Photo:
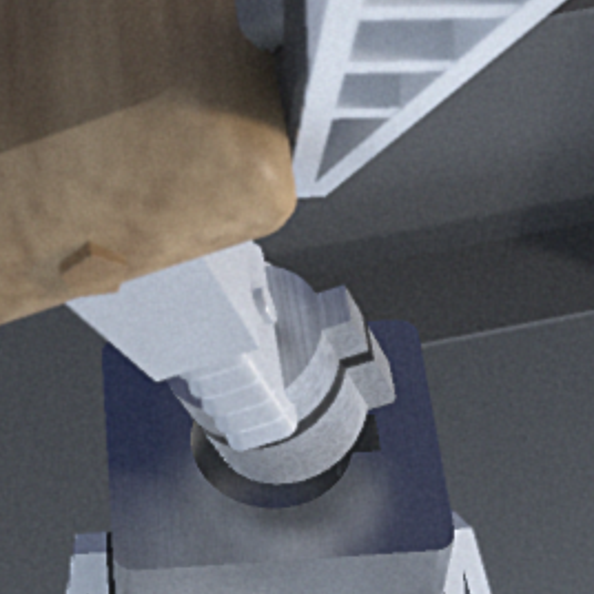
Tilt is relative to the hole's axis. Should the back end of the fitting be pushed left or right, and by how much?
Right, 21°

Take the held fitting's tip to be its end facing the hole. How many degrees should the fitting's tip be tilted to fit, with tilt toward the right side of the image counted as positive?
-21°

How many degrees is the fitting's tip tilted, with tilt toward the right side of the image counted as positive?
21°

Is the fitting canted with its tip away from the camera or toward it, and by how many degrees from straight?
Tip away from the camera, 4°

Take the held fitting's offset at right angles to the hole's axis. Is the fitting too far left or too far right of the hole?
right

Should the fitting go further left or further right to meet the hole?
left

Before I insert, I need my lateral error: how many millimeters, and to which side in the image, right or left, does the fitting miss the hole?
2.0 mm, right
